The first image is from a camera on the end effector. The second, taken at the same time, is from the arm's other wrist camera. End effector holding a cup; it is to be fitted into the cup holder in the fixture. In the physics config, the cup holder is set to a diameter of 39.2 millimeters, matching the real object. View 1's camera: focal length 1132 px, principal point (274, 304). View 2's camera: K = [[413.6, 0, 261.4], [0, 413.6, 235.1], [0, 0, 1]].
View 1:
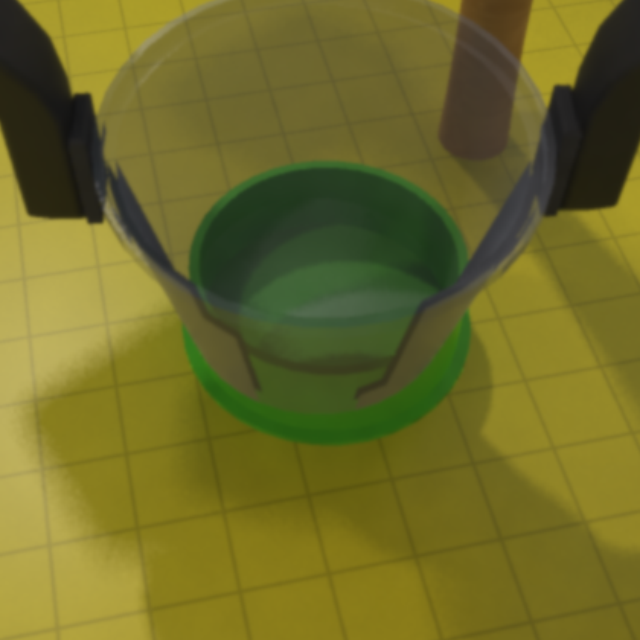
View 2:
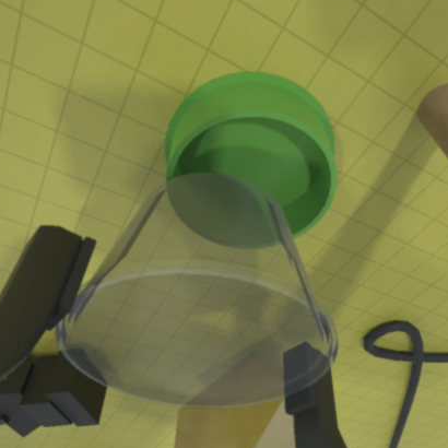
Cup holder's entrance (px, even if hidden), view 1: (328, 259)
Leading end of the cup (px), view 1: (317, 298)
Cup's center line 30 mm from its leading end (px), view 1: (322, 154)
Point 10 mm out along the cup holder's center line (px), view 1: (330, 214)
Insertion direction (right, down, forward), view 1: [0.01, 0.62, 0.78]
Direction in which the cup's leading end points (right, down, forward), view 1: [0.01, 0.56, 0.83]
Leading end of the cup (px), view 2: (214, 230)
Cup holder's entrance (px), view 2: (252, 189)
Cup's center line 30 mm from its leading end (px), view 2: (202, 338)
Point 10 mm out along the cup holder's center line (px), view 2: (254, 215)
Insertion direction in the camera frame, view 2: [-0.05, -0.69, 0.72]
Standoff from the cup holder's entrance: 6.1 mm
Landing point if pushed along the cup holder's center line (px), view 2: (214, 214)
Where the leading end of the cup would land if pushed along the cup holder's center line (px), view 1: (316, 325)
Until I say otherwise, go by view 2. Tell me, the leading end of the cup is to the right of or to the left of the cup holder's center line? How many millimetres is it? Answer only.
Left, 9.6 mm
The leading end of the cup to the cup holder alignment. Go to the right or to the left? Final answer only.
Right
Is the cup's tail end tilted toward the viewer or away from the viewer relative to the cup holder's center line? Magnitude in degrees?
Away, 3 degrees
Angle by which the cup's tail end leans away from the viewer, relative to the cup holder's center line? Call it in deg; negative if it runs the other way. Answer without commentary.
3
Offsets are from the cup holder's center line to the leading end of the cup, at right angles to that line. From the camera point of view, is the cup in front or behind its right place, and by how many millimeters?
Behind, 8.2 mm
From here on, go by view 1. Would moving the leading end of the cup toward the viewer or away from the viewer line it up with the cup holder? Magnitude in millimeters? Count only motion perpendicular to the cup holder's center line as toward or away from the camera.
Away, 12.5 mm
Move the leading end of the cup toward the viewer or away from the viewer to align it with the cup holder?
Away
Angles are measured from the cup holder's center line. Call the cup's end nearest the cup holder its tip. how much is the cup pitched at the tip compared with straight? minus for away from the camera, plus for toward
-4°
